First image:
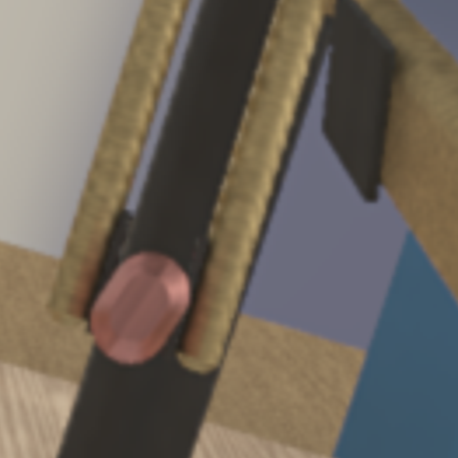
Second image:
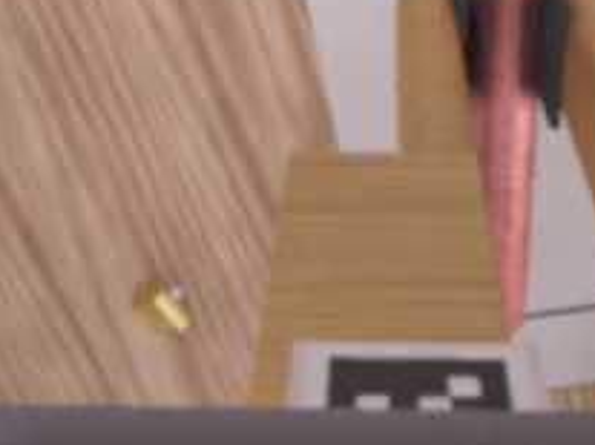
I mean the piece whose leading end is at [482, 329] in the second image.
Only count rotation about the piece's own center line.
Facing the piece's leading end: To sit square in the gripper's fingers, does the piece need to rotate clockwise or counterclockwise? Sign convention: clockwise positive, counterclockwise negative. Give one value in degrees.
-17

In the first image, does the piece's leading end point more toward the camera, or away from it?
Toward

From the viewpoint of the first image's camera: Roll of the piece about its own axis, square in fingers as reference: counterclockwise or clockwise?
Clockwise

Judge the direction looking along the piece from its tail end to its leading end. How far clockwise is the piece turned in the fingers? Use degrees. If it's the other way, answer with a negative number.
-17
